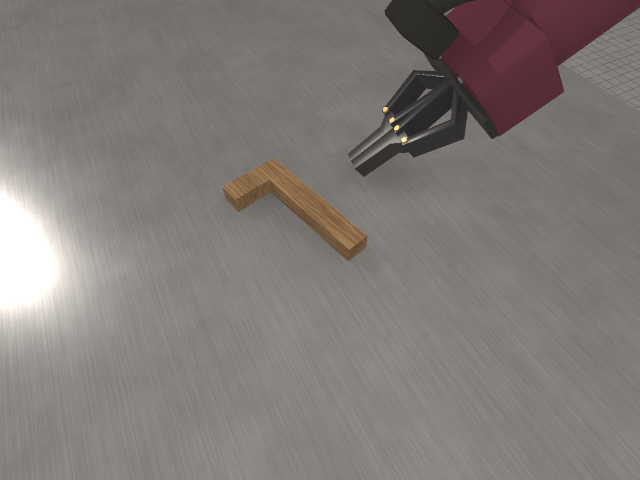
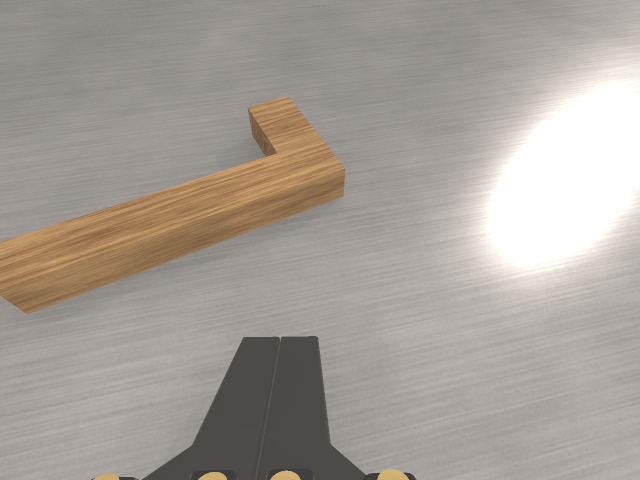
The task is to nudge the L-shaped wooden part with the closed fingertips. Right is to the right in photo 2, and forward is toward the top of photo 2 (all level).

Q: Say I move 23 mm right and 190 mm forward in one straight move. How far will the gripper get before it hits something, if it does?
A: About 52 mm

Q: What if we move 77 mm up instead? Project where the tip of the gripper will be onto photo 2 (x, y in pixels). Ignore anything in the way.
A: (213, 93)
